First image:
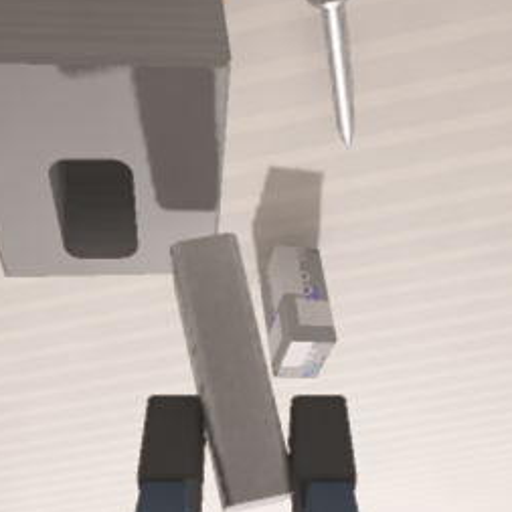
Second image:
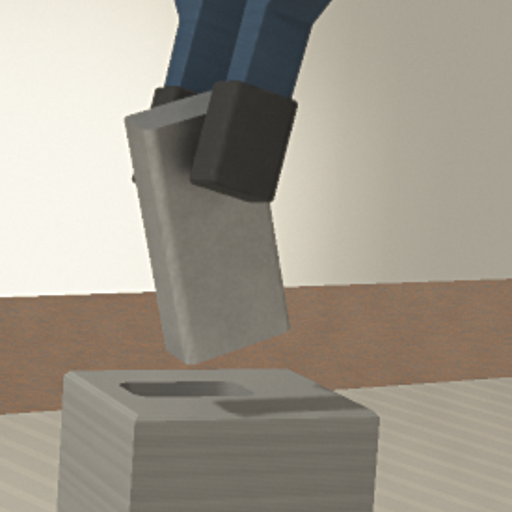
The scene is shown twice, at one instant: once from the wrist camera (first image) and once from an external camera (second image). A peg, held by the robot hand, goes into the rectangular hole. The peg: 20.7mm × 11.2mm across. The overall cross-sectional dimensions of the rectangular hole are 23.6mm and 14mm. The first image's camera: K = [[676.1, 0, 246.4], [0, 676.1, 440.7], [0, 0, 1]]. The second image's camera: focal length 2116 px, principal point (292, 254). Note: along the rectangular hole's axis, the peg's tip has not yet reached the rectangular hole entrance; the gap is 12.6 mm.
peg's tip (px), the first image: (203, 264)
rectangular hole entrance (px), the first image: (96, 213)
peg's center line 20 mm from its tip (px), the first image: (228, 373)
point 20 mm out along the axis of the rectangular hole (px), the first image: (97, 302)
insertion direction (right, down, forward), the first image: [-0.11, -0.89, 0.45]
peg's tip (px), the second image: (228, 338)
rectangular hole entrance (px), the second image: (186, 389)
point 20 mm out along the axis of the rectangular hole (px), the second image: (193, 281)
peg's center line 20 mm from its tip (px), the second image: (210, 232)
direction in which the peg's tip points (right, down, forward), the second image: [0.15, 0.92, 0.36]
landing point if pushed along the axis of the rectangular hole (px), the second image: (223, 409)
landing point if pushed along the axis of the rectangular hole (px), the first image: (198, 210)

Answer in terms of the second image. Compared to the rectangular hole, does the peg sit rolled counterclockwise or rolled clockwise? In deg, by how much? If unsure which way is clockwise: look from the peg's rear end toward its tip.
counterclockwise, 4°

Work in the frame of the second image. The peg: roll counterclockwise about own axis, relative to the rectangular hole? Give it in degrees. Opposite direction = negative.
4

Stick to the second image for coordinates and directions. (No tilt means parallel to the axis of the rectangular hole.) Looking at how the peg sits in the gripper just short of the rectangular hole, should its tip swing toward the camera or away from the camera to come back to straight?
Its tip should swing 14° toward the camera.

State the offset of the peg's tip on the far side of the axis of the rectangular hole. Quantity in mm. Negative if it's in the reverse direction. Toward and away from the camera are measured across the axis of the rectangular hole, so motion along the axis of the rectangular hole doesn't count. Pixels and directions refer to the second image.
-17

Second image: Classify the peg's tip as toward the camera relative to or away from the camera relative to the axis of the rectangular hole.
toward

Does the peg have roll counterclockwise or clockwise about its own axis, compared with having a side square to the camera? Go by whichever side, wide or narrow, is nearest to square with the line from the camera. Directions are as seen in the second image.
counterclockwise

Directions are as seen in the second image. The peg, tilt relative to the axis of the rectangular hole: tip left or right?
right

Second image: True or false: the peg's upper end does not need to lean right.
false

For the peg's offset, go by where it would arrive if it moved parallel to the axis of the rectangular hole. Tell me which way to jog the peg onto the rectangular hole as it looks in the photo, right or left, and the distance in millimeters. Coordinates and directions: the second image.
Left, 7 millimeters
